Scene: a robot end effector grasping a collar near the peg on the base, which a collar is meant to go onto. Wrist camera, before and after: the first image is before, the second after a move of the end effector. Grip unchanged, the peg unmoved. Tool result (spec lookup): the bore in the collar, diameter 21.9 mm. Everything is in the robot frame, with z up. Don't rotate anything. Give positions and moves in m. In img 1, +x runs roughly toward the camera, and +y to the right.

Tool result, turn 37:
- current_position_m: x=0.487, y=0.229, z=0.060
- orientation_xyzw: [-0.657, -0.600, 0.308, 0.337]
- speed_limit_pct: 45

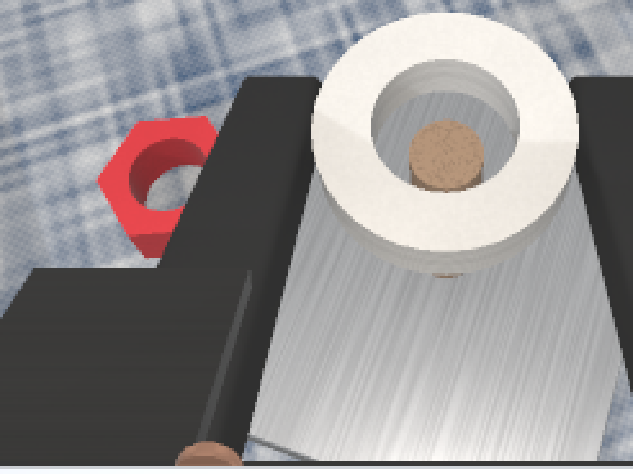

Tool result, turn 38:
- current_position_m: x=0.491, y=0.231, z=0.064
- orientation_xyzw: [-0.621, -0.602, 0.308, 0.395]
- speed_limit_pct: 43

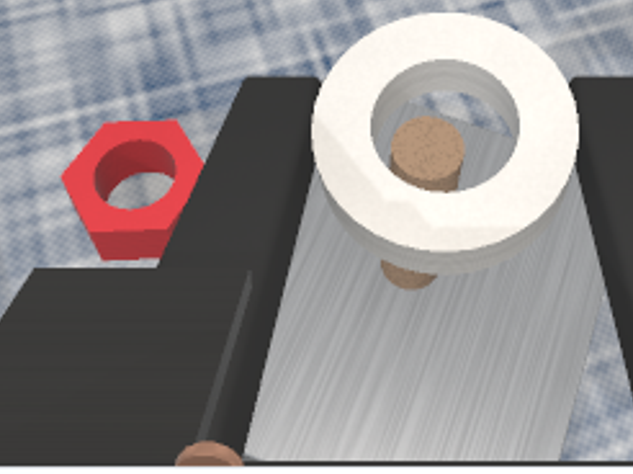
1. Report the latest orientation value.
[-0.621, -0.602, 0.308, 0.395]
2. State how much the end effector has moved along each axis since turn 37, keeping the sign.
x=0.004, y=0.002, z=0.004
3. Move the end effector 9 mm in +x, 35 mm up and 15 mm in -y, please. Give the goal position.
x=0.500, y=0.216, z=0.099
